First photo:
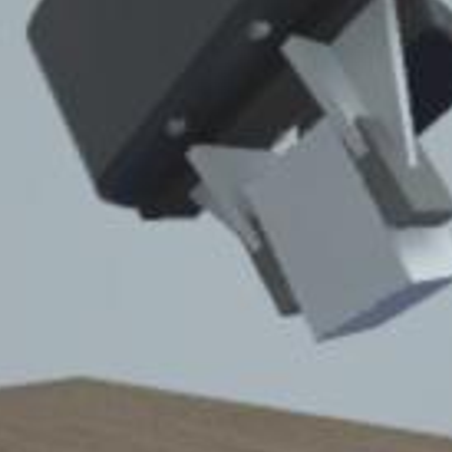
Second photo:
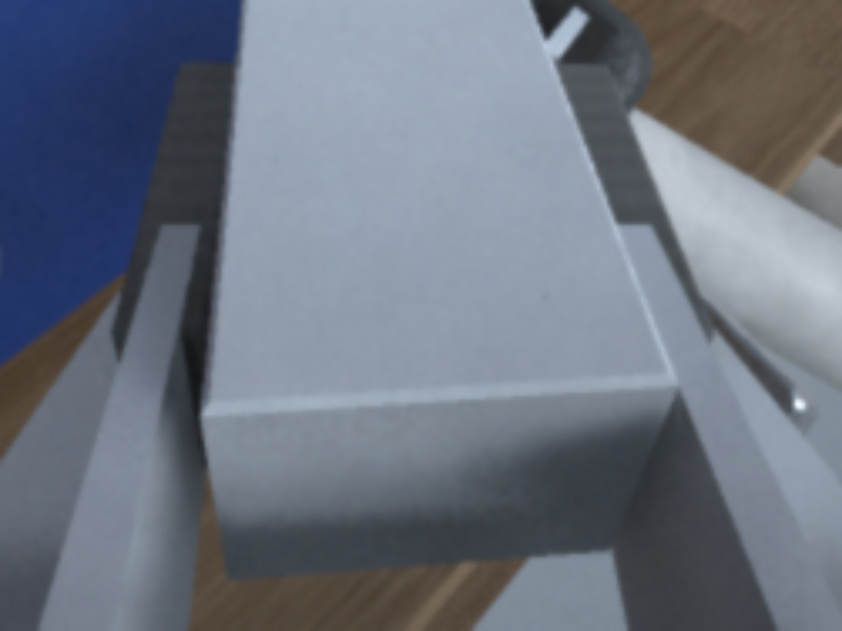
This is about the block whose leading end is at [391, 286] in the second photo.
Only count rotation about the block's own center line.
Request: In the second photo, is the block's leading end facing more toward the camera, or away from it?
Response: away
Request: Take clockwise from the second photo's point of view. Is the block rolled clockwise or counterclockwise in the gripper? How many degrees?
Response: 3 degrees counterclockwise
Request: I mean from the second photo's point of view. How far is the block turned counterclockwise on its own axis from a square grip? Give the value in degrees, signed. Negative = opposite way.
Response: +3
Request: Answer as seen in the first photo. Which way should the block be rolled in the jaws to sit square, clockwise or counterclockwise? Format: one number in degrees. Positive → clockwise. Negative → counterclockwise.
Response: -3
